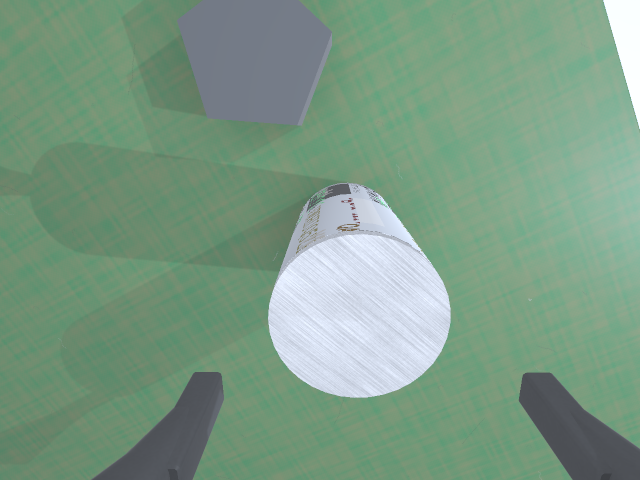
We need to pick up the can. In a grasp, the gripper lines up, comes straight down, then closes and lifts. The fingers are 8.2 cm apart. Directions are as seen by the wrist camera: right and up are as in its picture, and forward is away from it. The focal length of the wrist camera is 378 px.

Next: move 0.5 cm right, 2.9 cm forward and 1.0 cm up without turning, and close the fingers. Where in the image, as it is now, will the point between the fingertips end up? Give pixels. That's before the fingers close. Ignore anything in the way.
(372, 326)

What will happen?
The fingers miss it, and close on air.

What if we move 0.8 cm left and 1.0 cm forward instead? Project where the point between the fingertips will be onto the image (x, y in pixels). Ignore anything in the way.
(339, 373)

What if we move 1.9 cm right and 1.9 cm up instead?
(439, 318)

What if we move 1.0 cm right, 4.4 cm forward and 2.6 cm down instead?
(379, 409)

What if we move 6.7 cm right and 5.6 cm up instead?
(612, 183)

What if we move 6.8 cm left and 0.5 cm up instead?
(126, 369)
